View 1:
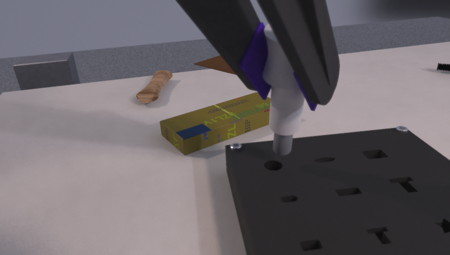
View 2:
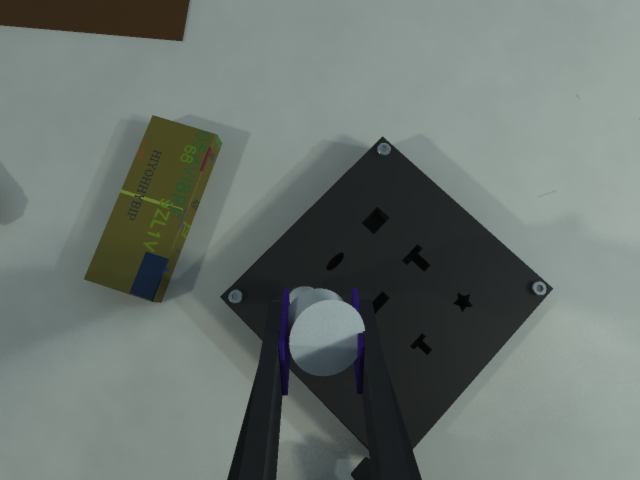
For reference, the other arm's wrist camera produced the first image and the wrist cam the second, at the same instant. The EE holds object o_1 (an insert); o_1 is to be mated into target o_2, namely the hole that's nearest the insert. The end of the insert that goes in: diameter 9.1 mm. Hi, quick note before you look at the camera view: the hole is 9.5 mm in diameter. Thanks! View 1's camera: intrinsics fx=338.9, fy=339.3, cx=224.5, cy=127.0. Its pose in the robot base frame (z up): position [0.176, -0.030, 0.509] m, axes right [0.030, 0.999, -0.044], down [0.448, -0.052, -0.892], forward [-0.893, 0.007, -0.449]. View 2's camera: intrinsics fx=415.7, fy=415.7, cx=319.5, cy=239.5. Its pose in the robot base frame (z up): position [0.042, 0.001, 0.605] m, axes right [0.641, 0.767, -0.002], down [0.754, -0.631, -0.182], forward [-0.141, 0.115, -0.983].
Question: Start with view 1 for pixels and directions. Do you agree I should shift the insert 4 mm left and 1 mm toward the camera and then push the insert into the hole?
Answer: No. Swing the insert's back end 2 deg left and 16 deg away from the camera, pivoting on its tip. Then make that move, and push it straight in.
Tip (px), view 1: (281, 149)
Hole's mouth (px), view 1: (273, 165)
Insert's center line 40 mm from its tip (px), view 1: (288, 84)
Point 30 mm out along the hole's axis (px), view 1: (274, 112)
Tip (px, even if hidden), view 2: (299, 296)
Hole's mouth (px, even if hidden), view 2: (293, 304)
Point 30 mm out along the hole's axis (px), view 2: (288, 301)
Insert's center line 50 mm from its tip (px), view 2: (318, 325)
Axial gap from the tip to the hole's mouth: 9 mm
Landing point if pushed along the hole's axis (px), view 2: (300, 297)
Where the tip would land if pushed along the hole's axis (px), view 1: (281, 164)
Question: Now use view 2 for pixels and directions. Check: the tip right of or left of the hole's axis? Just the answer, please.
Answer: Right
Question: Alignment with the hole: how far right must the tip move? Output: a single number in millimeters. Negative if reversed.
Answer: -3
